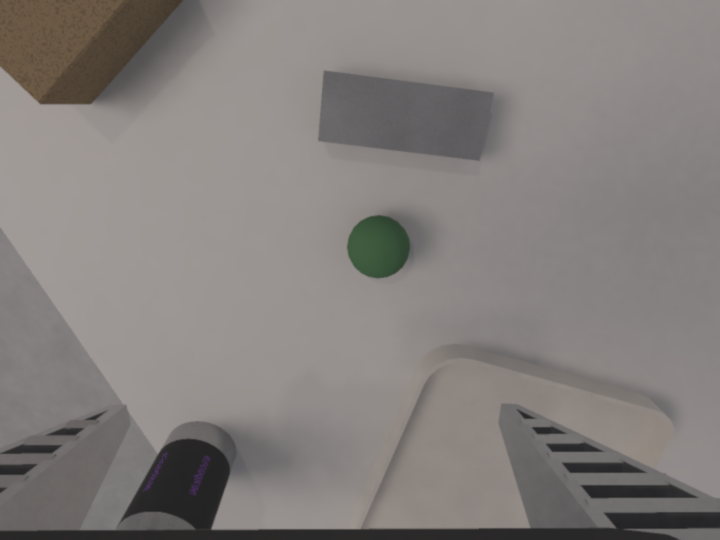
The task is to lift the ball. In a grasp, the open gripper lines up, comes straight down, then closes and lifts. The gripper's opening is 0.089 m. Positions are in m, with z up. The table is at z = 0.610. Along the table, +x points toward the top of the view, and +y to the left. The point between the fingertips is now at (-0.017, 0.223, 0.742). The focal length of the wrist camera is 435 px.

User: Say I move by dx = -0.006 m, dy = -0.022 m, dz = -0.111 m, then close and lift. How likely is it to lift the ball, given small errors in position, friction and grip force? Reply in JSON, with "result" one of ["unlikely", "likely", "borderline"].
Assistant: {"result": "borderline"}
